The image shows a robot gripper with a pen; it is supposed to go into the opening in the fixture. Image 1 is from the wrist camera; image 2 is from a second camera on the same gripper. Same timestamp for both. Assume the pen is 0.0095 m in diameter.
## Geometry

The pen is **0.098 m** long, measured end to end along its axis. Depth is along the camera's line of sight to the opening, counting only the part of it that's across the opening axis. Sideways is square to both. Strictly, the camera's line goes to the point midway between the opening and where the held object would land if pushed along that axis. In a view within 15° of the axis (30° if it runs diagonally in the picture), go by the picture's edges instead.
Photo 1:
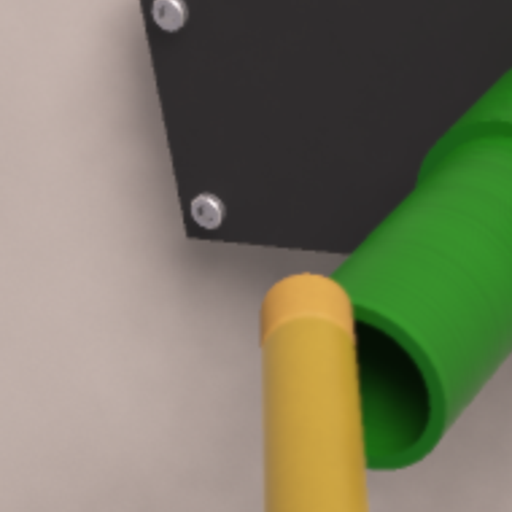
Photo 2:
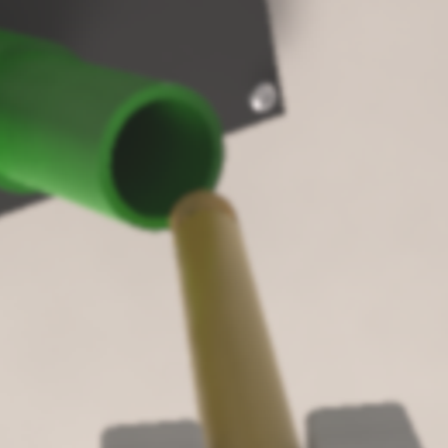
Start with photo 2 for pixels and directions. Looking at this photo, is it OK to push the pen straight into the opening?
No. Tilt the pen's rear end 15 degrees up in the image and 26 degrees away from the camera, pivoting on its leading end. Move the pen 6 mm up in the image and 9 mm towards the camera. Then guide it straight in.
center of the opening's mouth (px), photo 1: (357, 387)
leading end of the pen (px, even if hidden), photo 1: (305, 309)
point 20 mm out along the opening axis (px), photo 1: (267, 488)
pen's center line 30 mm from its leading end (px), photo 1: (314, 469)
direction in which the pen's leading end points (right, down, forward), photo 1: [0.00, -0.56, 0.83]
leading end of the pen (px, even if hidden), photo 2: (203, 221)
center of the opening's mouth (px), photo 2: (163, 158)
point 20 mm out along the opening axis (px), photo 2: (243, 184)
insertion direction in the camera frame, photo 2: [-0.51, -0.09, 0.85]
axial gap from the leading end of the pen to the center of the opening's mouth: 2 mm
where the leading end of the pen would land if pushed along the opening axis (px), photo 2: (196, 218)
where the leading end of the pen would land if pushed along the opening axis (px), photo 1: (314, 300)
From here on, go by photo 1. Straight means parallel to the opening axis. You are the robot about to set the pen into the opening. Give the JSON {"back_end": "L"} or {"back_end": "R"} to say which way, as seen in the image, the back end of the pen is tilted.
{"back_end": "R"}
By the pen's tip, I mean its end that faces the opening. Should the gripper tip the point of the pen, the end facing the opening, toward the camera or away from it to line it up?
Toward the camera
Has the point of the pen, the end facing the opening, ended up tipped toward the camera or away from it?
Away from it
